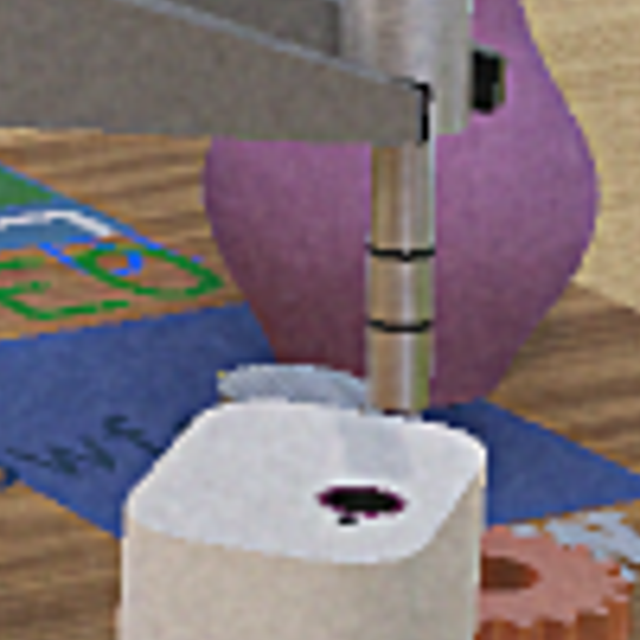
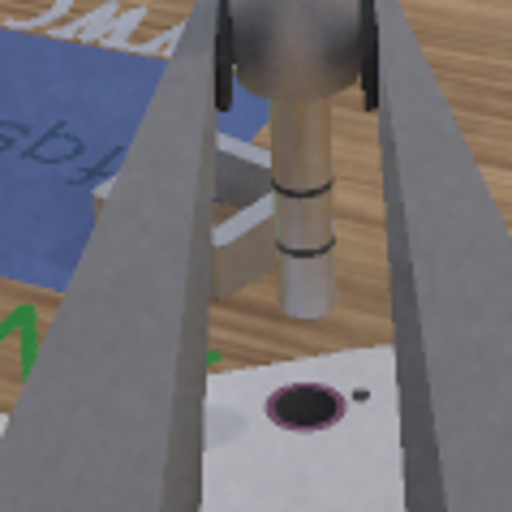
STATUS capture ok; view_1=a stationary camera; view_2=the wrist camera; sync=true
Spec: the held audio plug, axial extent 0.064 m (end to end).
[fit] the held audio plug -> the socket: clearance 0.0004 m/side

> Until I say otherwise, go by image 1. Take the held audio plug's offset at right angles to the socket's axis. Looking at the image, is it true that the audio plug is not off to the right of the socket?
No
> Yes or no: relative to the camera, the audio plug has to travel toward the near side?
No
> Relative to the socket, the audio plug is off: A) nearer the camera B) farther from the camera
A
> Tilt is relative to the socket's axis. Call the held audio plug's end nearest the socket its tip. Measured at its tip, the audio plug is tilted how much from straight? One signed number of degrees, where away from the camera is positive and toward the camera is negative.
-3°
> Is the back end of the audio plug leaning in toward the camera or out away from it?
away
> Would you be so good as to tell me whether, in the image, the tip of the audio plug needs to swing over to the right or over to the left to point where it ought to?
It needs to swing 2° over to the left.
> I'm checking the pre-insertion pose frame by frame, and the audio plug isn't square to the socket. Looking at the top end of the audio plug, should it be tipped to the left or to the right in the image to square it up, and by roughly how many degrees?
To the right, about 2°
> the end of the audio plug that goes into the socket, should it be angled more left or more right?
left
